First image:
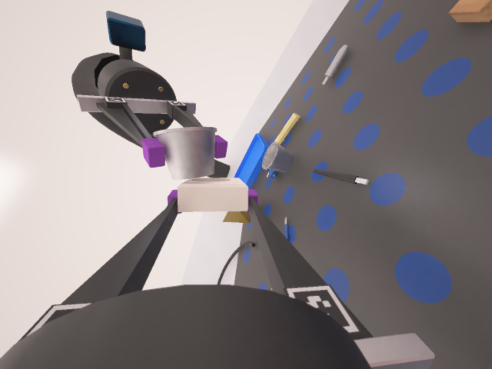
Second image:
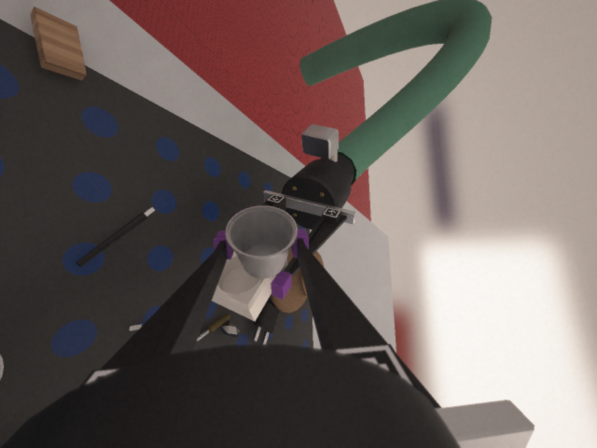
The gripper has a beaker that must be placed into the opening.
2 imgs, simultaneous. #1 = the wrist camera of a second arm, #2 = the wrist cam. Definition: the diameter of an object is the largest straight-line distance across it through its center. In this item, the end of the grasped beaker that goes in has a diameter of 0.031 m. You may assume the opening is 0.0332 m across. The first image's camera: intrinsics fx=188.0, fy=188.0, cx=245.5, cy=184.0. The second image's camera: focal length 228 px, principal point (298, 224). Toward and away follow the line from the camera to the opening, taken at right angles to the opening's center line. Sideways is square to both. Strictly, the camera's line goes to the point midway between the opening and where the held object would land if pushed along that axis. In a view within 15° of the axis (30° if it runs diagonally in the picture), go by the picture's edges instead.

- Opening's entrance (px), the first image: (211, 179)
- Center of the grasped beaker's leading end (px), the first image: (193, 175)
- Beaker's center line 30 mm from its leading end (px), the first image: (187, 135)
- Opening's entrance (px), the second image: (239, 272)
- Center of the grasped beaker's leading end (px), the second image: (263, 260)
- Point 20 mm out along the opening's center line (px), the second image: (232, 256)
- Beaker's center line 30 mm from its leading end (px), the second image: (262, 232)
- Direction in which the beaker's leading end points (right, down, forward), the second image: [-0.07, 0.70, 0.71]
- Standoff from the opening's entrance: 4.3 mm
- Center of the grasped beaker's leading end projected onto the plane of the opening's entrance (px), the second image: (264, 263)
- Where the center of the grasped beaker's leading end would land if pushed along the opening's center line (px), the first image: (193, 181)

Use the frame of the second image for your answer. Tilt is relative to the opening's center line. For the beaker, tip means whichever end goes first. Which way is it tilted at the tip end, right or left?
left

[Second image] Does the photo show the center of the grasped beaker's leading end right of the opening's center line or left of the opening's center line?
Right

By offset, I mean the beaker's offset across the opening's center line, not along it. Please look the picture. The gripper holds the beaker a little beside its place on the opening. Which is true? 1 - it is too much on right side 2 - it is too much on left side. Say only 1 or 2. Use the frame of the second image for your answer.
1

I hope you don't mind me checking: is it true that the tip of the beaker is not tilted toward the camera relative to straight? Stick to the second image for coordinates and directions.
Yes
